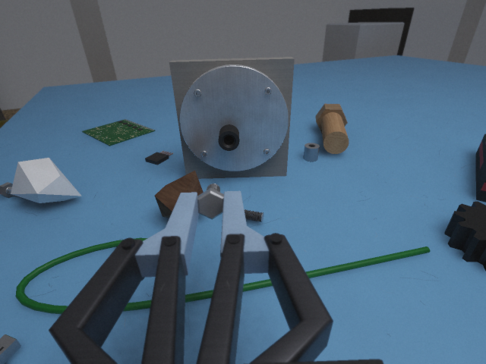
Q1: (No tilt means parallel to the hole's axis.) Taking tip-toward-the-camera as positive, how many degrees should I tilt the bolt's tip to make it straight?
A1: 17.6 degrees

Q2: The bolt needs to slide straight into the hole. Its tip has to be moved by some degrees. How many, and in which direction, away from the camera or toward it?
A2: 17.6 degrees, toward the camera.

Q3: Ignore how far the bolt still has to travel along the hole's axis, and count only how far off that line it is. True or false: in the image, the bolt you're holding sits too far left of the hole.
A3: True

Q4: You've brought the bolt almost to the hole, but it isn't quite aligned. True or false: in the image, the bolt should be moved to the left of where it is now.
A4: False

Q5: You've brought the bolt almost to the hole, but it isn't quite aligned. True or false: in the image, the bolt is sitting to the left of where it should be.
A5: True

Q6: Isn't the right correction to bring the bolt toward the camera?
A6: No
